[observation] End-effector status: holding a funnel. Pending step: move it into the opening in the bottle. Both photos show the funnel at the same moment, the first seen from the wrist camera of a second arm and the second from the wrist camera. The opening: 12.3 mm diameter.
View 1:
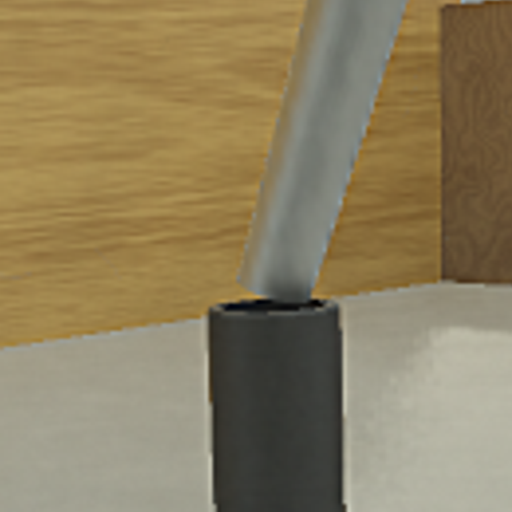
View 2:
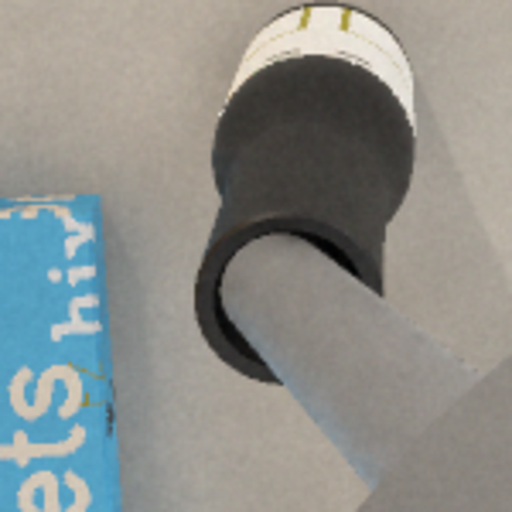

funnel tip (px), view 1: (273, 288)
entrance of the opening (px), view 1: (273, 305)
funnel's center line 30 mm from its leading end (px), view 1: (347, 33)
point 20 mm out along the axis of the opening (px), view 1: (267, 128)
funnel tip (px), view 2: (274, 285)
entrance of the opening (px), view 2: (289, 300)
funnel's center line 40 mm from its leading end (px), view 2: (461, 464)
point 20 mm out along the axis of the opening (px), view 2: (274, 386)
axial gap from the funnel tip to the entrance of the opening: 1.7 mm
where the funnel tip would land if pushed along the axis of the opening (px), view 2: (276, 279)
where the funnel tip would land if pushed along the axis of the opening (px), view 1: (274, 303)
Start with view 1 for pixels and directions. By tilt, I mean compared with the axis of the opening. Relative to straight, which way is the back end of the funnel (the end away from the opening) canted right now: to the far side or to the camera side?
Camera side
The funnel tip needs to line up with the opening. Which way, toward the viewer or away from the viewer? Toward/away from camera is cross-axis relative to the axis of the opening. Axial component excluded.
toward
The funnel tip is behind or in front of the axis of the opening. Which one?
behind
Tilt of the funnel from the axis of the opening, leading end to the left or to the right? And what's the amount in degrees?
left, 17 deg
